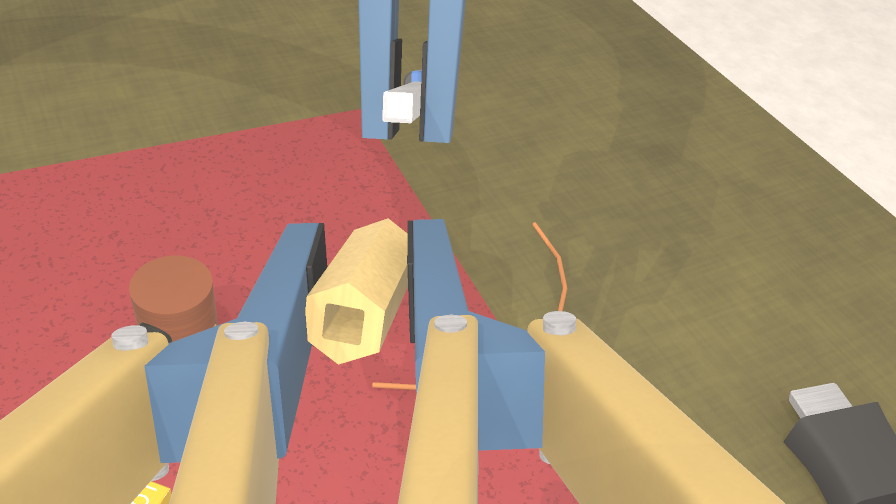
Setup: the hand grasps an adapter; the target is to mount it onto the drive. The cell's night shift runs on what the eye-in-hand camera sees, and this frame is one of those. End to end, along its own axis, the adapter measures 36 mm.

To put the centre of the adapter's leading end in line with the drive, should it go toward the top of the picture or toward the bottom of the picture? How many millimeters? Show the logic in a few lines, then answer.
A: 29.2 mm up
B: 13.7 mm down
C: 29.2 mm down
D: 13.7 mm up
Leading end at (383, 252), drive at (397, 107)
Gap along the axis ≈ 9.6 mm
Pushed straight on, it lands at (389, 242)
Its miss has a component of 134.7 px toward the bottom of the picture
Scale that way ≈ 4.62 px/mm
Offset = 134.7 / 4.62 = 29.2 mm
Answer: A
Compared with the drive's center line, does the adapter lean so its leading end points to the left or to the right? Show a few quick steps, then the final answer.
Leading end at (383, 252)
30 mm back along its center line: (350, 311)
If it were straight, that would be at (362, 292)
The difference has a component of 12.0 px to the left
At about 5.71 px/mm, that's 12.0 / 5.71 = 2.1 mm
Its tail end leans asin(2.1 / 30) = 4° that way, so its leading end points to the right
Answer: right
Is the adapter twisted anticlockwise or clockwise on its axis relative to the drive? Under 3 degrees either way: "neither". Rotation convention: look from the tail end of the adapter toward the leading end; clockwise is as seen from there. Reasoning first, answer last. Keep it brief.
Across its leading end, its midline runs from (352, 246) to (415, 258)
Matched to the drive, that would run from (352, 250) to (415, 255)
So it's rolled about 6° clockwise
Answer: clockwise
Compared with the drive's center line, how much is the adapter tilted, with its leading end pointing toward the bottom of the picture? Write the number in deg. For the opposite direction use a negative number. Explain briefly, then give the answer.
Leading end at (383, 252)
30 mm back along its center line: (350, 311)
If it were straight, that would be at (362, 292)
The difference has a component of 19.4 px toward the bottom of the picture
At about 5.52 px/mm, that's 19.4 / 5.52 = 3.5 mm
Its tail end leans asin(3.5 / 30) = 7° that way, so its leading end points toward the top of the picture
Answer: -7
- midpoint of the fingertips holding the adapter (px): (367, 257)
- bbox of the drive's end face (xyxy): [384, 94, 410, 121]
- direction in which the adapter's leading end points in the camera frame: [0.12, -0.34, 0.93]
